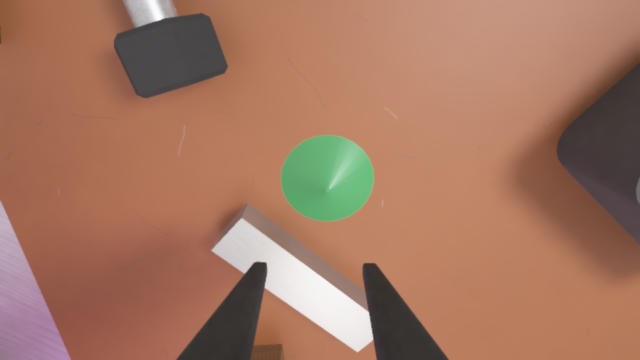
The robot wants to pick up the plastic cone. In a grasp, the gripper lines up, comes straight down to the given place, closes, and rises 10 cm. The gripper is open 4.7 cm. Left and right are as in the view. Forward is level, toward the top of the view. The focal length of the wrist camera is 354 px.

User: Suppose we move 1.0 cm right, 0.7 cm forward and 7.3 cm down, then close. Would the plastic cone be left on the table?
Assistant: Yes.
